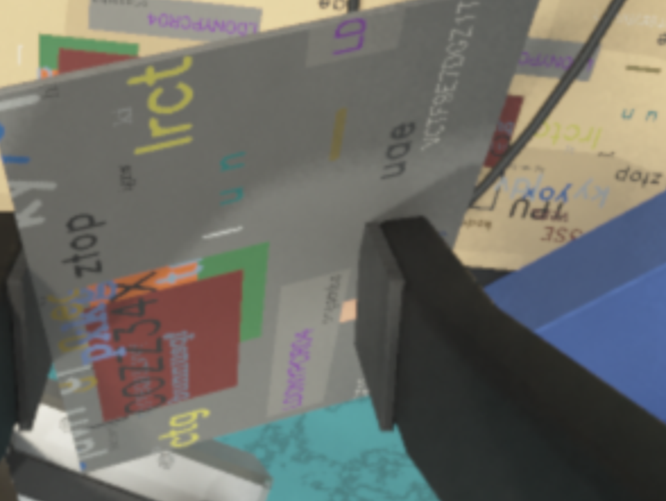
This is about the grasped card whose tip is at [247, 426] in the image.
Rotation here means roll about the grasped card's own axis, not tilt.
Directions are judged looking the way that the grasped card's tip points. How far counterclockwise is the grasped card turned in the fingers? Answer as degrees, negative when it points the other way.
+16.5
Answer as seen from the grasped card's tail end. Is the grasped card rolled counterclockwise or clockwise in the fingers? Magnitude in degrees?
counterclockwise, 16.5°
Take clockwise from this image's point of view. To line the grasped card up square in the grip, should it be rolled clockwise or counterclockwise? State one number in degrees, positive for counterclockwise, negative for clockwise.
-16.5
